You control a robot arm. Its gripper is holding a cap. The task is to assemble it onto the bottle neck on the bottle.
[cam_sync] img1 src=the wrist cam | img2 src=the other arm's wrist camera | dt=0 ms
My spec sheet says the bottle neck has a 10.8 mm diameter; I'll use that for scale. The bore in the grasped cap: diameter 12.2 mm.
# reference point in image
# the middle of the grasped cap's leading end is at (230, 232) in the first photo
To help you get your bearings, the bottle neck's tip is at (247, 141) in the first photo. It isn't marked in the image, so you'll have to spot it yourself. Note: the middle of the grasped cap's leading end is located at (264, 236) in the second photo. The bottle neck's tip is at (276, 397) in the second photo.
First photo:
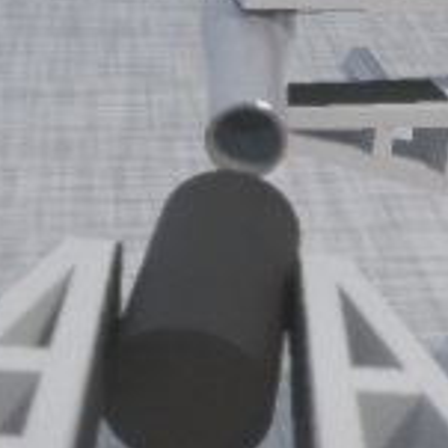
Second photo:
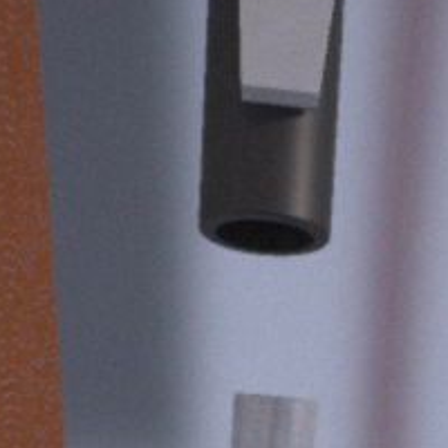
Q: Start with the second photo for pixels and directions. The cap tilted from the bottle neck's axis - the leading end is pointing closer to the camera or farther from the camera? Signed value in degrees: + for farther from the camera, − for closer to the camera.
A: -6
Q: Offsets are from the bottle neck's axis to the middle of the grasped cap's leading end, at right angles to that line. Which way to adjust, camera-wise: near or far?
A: Near.
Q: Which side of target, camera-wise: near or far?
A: Far.
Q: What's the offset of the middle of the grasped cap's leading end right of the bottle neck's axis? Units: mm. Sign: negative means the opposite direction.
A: -3.0
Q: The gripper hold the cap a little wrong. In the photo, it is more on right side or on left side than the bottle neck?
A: Left side
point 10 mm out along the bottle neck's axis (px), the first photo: (246, 175)
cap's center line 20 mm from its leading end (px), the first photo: (203, 331)
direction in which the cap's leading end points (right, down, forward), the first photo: [0.08, -0.52, 0.85]
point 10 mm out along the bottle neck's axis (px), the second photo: (283, 313)
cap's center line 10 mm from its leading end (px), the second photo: (268, 150)
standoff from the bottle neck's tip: 18.9 mm
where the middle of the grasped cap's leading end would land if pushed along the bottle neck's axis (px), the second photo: (253, 395)
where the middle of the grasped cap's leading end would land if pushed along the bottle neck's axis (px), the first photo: (232, 161)
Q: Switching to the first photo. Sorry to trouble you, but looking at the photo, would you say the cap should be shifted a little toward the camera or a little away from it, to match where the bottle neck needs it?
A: toward
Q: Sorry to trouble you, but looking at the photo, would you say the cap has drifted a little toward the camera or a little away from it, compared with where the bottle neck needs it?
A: away
